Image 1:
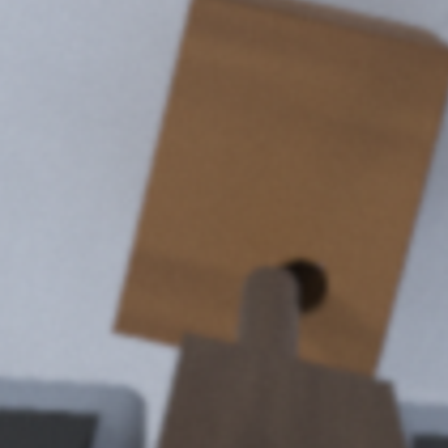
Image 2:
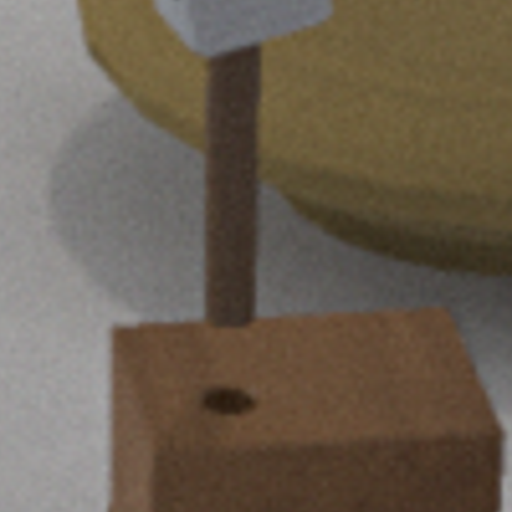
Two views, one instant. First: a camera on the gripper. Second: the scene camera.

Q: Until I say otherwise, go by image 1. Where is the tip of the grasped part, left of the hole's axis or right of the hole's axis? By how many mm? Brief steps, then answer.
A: Tip at (269, 292), hole at (301, 286)
Gap along the axis ≈ 6.6 mm
Pushed straight in, it lands at (270, 274)
Its miss has a component of 30.9 px left
Scale that way ≈ 11.71 px/mm
Offset = 30.9 / 11.71 = 2.6 mm
So: left, 2.6 mm

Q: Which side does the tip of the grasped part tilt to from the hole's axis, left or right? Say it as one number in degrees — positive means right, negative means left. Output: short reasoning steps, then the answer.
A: Tip at (269, 292)
30 mm back along its center line: (265, 404)
If it were straight, that would be at (265, 397)
The difference has a component of 0.3 px left
At about 15.8 px/mm, that's 0.3 / 15.8 = 0.0 mm
Its rear end leans asin(0.0 / 30) = 0° that way
So: 0

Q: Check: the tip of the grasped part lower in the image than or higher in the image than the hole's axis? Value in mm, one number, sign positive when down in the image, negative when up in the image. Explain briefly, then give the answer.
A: Tip at (269, 292), hole at (301, 286)
Gap along the axis ≈ 6.6 mm
Pushed straight in, it lands at (270, 274)
Its miss has a component of 11.5 px up in the image
Scale that way ≈ 11.37 px/mm
Offset = 11.5 / 11.37 = 1.0 mm
So: -1.0

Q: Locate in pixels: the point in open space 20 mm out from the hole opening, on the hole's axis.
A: (303, 346)

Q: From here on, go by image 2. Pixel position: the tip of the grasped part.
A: (230, 316)

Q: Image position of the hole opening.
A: (229, 399)

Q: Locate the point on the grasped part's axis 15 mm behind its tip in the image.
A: (232, 160)

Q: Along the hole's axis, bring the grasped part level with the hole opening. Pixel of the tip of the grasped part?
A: (228, 383)
